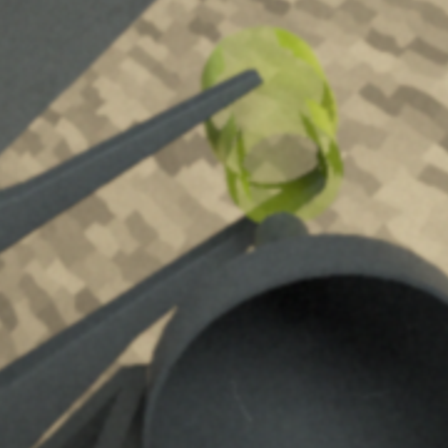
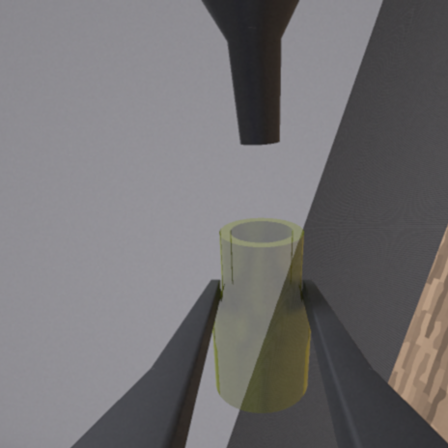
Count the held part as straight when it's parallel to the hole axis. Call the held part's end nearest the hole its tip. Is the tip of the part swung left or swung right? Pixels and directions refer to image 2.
It's swung right.
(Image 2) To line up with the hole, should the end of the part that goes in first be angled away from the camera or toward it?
away
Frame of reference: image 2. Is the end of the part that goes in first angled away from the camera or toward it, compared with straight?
toward
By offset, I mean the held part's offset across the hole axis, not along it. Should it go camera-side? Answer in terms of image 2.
No.
